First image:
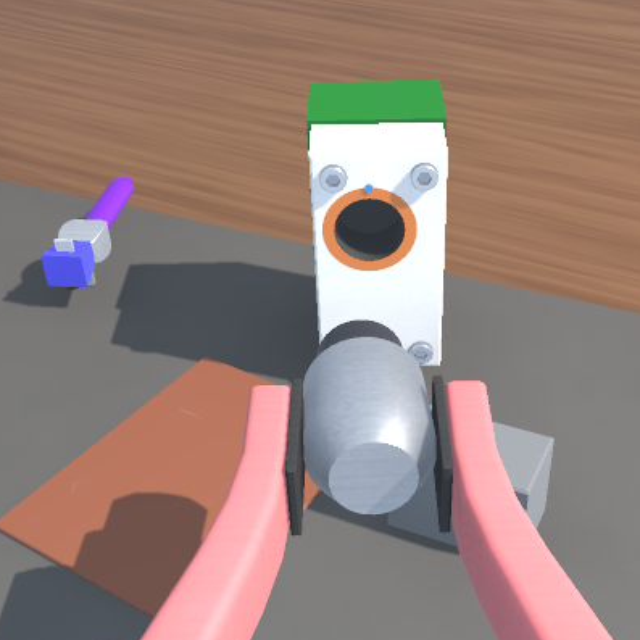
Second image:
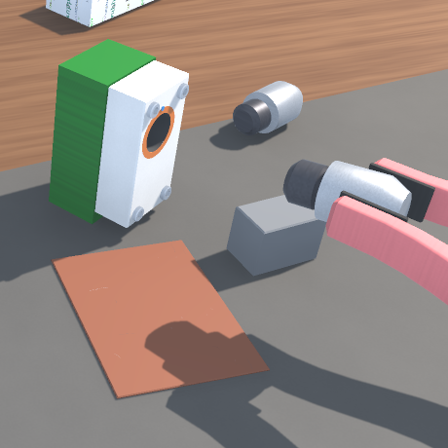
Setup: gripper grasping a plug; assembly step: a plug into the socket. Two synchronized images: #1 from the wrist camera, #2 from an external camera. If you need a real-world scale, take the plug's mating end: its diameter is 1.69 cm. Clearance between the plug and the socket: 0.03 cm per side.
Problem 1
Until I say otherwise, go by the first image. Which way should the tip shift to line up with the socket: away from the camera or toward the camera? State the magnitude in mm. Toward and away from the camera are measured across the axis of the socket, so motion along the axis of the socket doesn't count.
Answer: Away, 6.4 mm

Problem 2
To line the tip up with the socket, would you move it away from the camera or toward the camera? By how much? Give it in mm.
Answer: Away, 6.4 mm

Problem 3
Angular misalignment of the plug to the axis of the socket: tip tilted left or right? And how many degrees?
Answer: Left, 3 degrees

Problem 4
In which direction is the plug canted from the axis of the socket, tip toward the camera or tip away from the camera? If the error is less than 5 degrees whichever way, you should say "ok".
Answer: Away

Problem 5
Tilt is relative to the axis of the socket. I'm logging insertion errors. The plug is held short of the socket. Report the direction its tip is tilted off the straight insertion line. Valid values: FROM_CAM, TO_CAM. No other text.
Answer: FROM_CAM
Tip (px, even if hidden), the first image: [359, 351]
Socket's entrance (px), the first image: [369, 230]
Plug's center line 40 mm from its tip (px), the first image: [373, 477]
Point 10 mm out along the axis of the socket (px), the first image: [370, 251]
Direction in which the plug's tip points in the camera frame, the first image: [-0.06, -0.51, 0.86]
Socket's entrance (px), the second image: [158, 132]
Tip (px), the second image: [290, 179]
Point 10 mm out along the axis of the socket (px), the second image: [179, 141]
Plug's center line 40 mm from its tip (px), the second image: [401, 211]
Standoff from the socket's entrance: 58.8 mm
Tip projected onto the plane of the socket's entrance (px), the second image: [156, 121]
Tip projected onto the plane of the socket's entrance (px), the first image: [357, 207]
